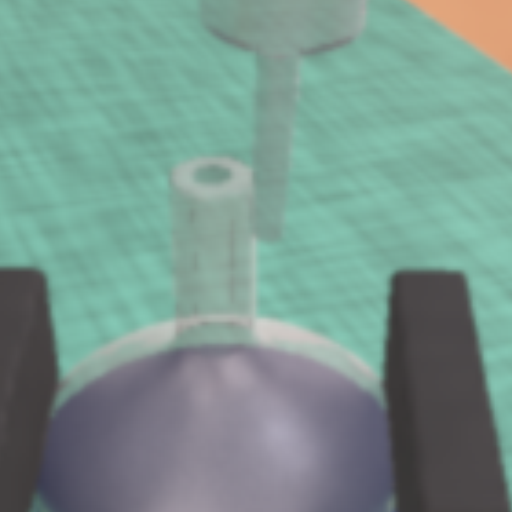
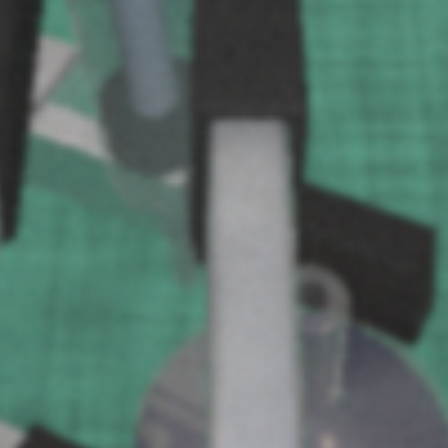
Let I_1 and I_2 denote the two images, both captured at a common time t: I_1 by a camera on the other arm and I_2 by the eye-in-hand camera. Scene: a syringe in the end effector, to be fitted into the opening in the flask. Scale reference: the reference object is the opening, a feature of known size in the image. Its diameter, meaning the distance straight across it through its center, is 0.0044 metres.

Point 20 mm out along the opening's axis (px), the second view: [322, 198]
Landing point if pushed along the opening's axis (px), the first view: [266, 247]
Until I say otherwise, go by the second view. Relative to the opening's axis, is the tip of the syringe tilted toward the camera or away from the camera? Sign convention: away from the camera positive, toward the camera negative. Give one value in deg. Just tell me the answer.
1
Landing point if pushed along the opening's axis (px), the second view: [187, 286]
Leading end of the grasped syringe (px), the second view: [188, 278]
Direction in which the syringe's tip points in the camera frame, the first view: [-0.07, 0.78, 0.62]
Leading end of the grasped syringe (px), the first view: [266, 232]
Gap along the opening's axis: 1.7 mm
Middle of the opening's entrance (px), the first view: [211, 174]
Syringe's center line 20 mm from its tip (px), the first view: [279, 46]
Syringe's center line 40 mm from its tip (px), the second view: [148, 66]
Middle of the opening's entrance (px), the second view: [312, 297]
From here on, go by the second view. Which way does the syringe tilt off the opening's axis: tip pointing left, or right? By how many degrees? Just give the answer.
Right, 7 degrees
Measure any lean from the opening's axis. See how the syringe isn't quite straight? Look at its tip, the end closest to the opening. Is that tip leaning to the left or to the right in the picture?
Right
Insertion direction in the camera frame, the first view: [-0.01, 0.84, 0.54]
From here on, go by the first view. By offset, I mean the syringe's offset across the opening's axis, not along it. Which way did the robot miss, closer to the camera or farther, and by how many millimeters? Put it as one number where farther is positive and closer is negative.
-14.7 mm
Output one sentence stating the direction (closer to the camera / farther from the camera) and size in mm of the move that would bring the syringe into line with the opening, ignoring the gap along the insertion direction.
Move it 14.7 mm farther from the camera.
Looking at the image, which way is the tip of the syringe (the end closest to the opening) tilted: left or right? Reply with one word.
left
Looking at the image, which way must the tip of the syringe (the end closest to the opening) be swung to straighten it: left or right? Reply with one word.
right
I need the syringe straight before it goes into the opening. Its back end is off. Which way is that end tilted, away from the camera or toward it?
Toward the camera.
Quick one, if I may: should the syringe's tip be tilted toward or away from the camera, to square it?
Toward
